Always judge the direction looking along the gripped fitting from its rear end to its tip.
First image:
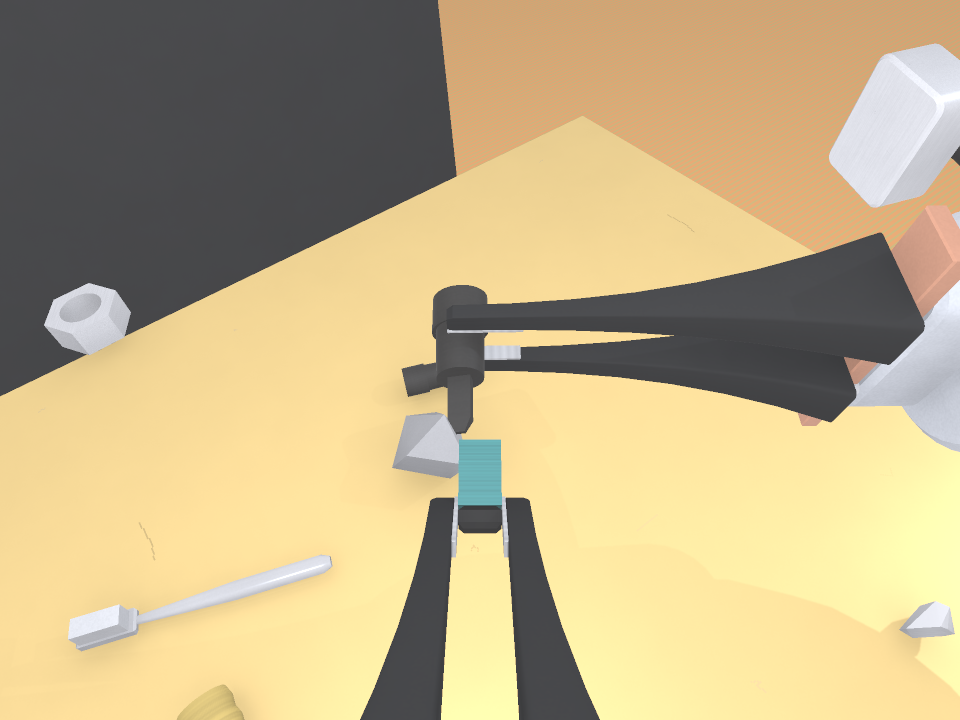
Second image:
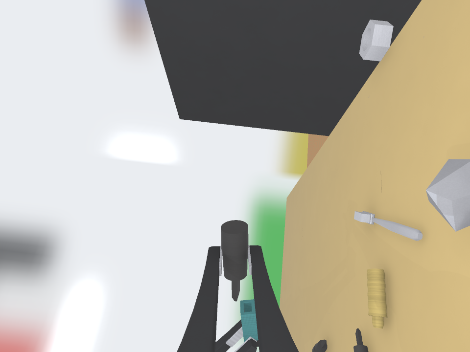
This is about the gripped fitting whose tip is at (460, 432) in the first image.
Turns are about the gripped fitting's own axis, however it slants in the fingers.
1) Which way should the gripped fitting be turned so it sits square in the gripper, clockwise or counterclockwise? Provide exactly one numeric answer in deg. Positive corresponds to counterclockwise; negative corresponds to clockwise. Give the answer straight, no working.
12.3
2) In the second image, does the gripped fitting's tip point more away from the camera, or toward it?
away
